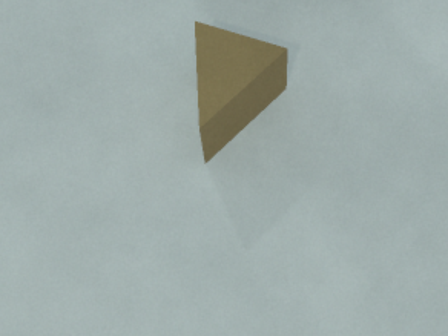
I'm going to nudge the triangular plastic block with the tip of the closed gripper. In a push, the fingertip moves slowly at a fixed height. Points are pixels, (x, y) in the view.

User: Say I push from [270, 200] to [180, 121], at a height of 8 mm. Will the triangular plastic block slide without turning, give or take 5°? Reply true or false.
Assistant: false
